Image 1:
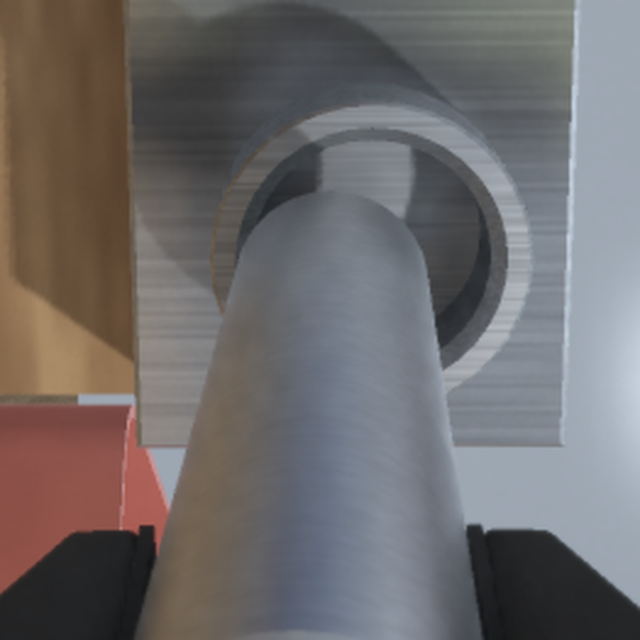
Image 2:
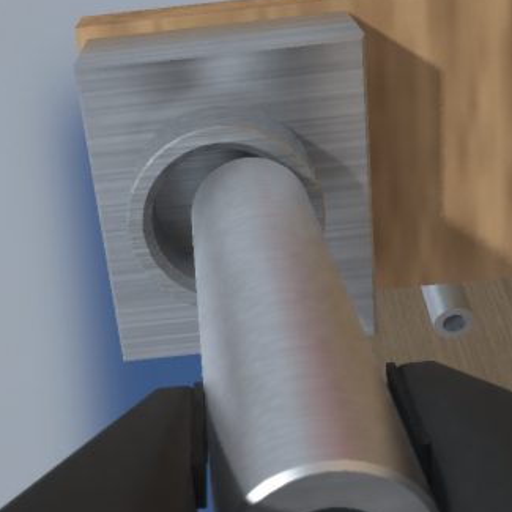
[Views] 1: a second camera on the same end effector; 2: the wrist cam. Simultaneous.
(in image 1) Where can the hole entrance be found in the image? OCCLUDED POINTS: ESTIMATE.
[371, 261]
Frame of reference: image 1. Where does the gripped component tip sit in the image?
[331, 284]
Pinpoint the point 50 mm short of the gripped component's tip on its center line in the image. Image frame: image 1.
[317, 516]
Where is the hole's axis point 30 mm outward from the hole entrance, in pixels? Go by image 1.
[387, 363]
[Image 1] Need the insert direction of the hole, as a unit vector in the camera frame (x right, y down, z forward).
[0.00, -0.20, 0.98]
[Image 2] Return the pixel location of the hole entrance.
[226, 222]
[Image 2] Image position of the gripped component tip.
[250, 214]
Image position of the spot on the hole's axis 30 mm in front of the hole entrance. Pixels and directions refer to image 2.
[232, 308]
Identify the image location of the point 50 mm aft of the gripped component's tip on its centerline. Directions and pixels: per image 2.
[288, 372]
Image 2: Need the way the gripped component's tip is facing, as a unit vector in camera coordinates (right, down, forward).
[-0.05, -0.39, 0.92]
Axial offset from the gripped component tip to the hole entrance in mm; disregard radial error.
1.9 mm
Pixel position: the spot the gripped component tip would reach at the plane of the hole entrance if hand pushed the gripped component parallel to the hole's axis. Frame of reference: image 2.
[250, 210]
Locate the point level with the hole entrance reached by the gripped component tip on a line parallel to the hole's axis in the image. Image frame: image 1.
[331, 278]
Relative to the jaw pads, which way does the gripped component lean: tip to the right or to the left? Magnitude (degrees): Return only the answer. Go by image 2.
Left, 1.9 degrees
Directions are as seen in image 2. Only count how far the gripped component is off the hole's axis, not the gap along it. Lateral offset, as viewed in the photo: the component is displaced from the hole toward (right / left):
Right
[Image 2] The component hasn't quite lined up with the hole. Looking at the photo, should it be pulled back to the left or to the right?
It should be pulled back to the left.
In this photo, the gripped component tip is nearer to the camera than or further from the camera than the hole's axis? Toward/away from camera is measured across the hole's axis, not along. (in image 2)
Nearer
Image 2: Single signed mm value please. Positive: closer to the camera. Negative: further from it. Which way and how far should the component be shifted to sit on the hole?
-1.8
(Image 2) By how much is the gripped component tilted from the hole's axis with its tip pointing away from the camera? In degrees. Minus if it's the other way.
1.1
